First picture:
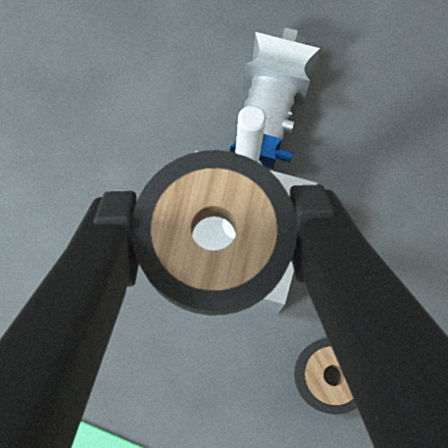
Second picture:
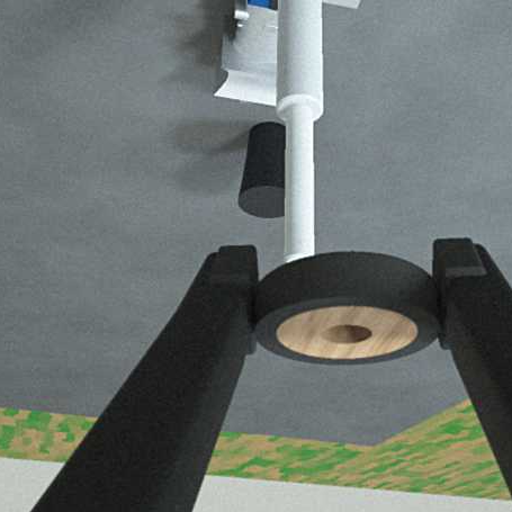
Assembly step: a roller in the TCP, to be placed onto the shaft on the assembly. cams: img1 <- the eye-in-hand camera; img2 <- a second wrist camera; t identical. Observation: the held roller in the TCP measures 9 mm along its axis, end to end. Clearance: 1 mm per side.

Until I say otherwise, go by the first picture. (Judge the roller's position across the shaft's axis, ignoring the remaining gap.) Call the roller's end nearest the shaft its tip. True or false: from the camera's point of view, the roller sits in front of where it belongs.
True

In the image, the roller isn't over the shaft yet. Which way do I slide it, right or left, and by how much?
Right, 7.0 mm

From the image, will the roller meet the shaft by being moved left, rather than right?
No

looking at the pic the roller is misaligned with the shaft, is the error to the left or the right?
to the left
